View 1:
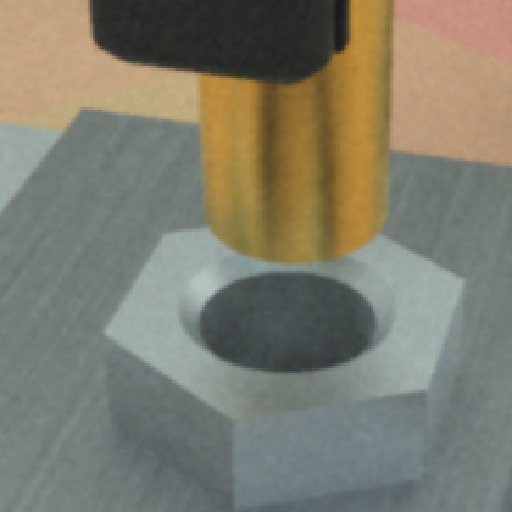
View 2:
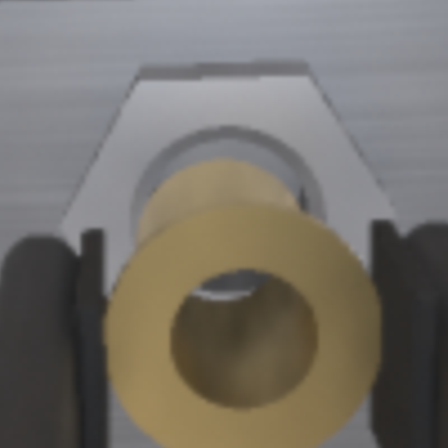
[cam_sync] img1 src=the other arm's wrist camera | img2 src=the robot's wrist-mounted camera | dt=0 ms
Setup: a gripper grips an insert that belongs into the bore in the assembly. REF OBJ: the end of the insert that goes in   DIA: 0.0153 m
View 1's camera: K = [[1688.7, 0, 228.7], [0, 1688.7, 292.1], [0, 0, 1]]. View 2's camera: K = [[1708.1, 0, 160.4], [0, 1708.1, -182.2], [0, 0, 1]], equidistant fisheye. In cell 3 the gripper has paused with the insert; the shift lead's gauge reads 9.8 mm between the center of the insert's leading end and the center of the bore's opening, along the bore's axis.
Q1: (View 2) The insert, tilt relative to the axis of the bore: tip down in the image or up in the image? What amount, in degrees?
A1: 0 degrees

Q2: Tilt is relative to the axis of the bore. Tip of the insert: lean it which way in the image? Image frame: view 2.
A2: Right

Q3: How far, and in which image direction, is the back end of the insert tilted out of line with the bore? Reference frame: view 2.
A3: 3° to the right
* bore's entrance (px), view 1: (287, 306)
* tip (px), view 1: (296, 208)
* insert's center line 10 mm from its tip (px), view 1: (294, 106)
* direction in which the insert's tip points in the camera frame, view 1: [0.04, 0.79, 0.62]
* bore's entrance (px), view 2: (227, 221)
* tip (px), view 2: (221, 241)
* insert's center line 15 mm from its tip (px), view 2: (232, 288)
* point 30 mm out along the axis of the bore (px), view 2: (229, 314)
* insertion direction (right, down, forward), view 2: [0.04, -0.01, 1.00]
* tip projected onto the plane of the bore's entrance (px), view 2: (221, 216)
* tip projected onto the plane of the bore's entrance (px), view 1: (295, 303)

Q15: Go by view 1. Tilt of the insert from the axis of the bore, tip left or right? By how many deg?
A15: 1 degree right
